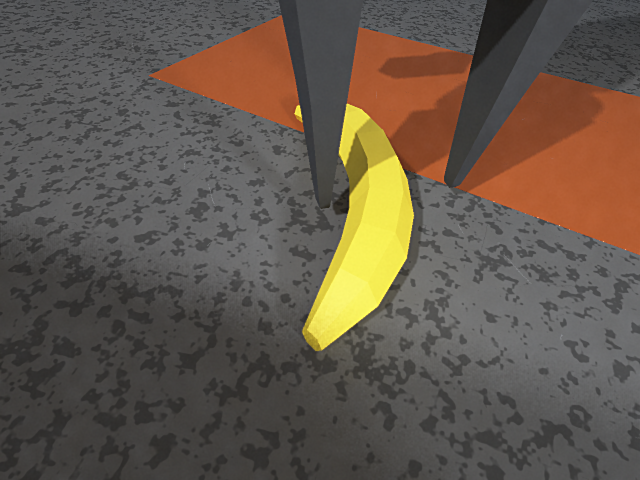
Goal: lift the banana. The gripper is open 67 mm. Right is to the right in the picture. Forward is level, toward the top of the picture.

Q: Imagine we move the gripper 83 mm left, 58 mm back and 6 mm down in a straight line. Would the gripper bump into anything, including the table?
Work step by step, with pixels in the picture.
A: Path of the gripper's tip: (389, 193) to (206, 287)
Height above the table: 12 mm to 7 mm
After 25 mm, a finger hits the banana at (409, 193).
Answer: Yes
